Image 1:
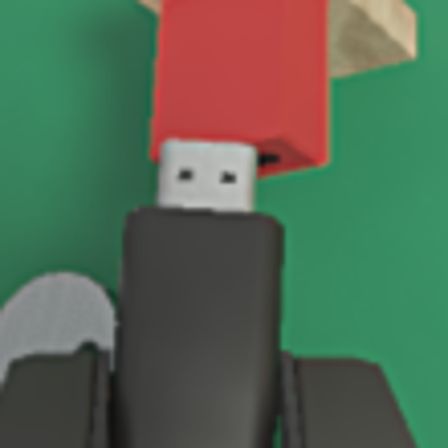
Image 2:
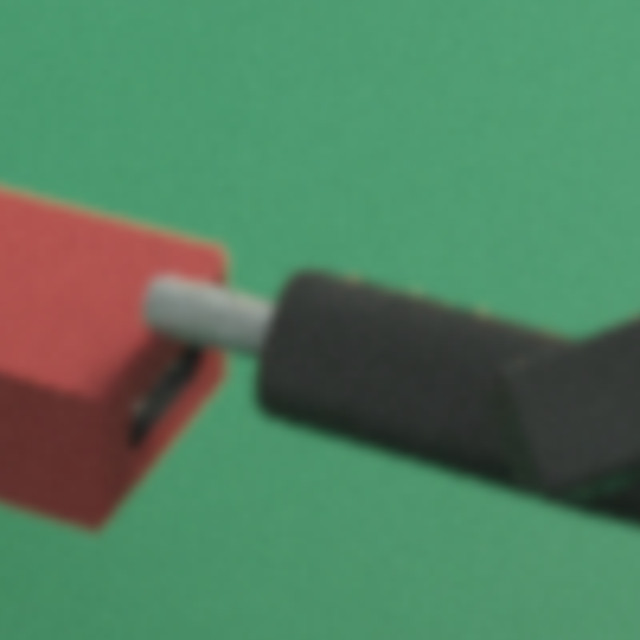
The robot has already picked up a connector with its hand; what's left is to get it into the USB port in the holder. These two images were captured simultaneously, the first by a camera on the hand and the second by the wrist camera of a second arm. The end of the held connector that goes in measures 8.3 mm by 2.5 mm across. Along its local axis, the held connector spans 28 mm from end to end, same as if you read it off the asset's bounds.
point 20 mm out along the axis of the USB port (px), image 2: (565, 504)
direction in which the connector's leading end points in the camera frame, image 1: [0.08, -0.90, 0.43]
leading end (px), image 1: (209, 146)
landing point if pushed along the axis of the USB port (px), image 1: (209, 144)
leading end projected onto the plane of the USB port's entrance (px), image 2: (169, 304)
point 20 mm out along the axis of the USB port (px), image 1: (229, 384)

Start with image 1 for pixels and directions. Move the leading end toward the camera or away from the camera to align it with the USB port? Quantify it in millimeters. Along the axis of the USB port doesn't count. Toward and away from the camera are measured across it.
away, 4.1 mm
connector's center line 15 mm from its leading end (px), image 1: (199, 313)

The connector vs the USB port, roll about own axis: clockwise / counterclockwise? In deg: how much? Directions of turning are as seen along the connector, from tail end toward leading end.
clockwise, 35°

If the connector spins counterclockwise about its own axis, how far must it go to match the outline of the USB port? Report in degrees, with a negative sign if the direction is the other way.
35
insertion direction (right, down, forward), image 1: [0.07, -0.89, 0.44]
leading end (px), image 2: (173, 305)
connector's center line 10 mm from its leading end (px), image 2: (369, 362)
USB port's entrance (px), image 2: (168, 390)

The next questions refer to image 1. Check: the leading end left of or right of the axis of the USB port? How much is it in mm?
left, 2.6 mm

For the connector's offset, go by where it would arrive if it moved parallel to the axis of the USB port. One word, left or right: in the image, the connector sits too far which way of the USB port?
left

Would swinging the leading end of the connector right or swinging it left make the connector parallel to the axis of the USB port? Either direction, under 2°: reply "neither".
neither
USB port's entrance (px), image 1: (238, 164)

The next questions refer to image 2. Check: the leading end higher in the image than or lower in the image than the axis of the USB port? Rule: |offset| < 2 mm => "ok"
higher

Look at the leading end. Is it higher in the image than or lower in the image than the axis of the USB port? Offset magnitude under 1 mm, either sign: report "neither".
higher

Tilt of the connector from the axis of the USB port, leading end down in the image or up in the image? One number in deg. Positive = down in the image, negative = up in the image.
-1
